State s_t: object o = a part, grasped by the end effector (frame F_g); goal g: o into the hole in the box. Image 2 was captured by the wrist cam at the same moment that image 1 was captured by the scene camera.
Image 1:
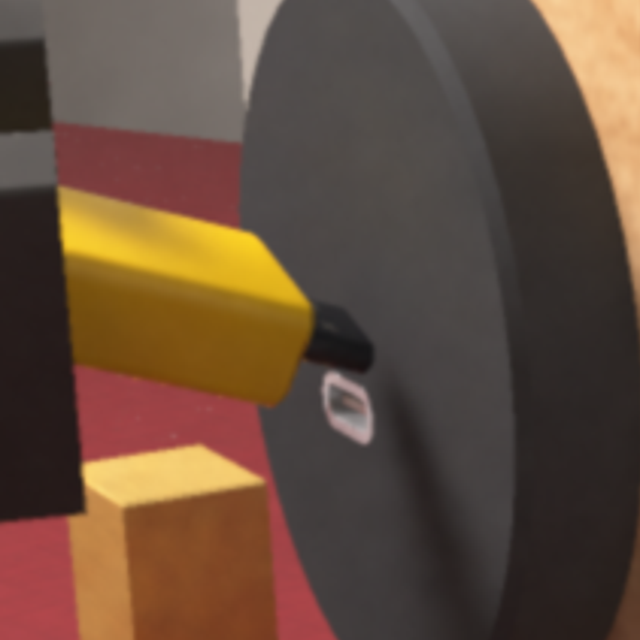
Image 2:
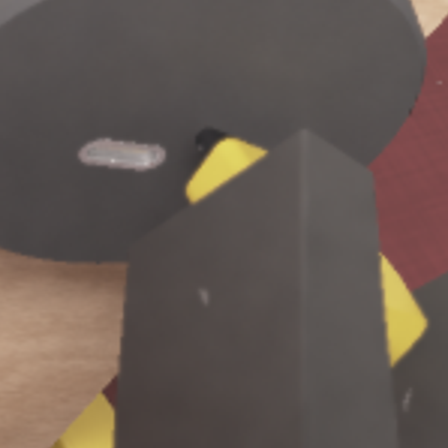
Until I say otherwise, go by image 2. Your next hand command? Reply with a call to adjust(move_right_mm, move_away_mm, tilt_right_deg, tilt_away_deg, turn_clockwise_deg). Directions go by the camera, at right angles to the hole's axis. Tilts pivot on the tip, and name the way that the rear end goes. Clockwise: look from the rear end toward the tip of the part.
adjust(-10.9, 0.7, -14, 14, -15)
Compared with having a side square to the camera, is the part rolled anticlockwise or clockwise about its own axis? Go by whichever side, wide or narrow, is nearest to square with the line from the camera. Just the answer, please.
anticlockwise
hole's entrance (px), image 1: [347, 407]
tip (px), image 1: [354, 341]
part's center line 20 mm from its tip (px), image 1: [99, 281]
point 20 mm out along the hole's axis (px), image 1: [93, 443]
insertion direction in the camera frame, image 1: [0.92, -0.17, 0.36]
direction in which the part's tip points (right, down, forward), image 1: [0.86, 0.15, 0.49]
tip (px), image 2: [224, 143]
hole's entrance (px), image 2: [122, 154]
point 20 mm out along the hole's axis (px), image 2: [159, 316]
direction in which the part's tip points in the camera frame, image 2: [-0.48, -0.62, 0.62]
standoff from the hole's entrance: 2.3 mm
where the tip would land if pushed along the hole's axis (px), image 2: [219, 126]
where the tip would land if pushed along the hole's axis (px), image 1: [383, 337]
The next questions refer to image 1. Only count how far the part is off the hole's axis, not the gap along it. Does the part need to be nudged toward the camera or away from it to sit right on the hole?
Away from it
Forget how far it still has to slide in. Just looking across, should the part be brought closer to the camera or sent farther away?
farther away
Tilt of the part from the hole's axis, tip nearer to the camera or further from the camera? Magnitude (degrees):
further, 8 degrees
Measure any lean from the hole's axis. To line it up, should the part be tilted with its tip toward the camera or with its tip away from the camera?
Tilt it 8° with its tip toward the camera.
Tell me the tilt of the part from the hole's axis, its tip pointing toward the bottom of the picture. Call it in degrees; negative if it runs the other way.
+18
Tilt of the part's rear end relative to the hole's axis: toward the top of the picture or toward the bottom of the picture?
up
